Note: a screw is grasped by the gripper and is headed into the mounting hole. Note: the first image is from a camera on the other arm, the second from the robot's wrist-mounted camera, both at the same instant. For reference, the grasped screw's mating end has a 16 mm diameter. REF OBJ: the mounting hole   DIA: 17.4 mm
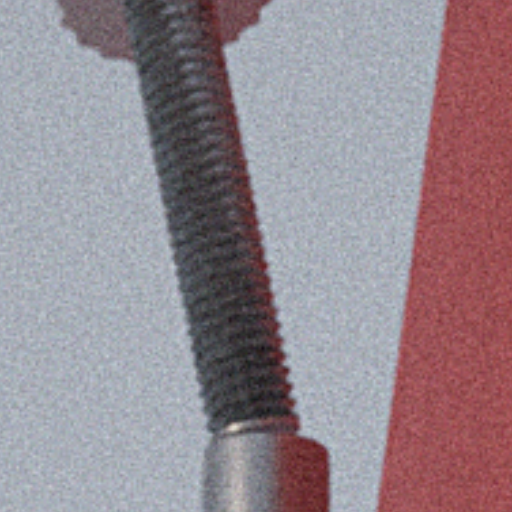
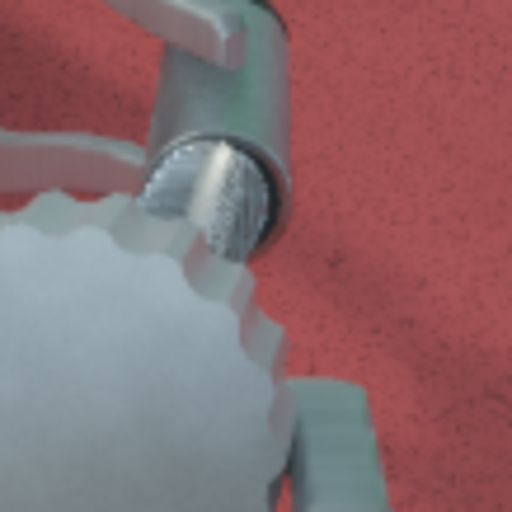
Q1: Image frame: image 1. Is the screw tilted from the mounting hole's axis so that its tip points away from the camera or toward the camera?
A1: away
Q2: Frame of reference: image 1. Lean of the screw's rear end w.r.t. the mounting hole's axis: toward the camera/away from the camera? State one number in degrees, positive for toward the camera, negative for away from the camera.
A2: 7
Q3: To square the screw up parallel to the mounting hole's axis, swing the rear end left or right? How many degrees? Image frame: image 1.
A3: right, 11 degrees
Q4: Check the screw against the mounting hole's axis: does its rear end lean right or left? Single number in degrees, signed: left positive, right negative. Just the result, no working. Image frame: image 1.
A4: 11
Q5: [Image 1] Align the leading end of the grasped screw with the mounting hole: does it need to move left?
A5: no
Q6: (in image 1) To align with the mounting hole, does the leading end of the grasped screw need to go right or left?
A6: right
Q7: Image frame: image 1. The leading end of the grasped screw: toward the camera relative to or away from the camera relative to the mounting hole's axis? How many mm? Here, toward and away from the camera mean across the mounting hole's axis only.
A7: toward, 1 mm
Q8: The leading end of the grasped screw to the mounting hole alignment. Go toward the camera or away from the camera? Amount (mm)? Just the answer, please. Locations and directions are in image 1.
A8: away, 1 mm
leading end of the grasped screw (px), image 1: (256, 438)
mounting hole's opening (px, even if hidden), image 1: (266, 452)
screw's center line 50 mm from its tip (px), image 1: (199, 157)
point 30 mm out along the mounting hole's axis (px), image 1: (265, 287)
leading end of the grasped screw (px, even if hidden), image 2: (210, 198)
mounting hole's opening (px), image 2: (216, 202)
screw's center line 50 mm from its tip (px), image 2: (145, 303)
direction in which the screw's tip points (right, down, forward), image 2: [0.16, -0.26, 0.95]
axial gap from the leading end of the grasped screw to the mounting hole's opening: 2 mm
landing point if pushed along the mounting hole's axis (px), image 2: (210, 191)
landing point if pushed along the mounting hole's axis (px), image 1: (256, 451)
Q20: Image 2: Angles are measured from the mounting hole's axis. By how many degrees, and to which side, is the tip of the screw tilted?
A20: 7° to the right
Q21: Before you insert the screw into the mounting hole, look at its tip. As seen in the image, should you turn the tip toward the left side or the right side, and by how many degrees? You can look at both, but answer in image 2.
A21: The left side, 7 degrees
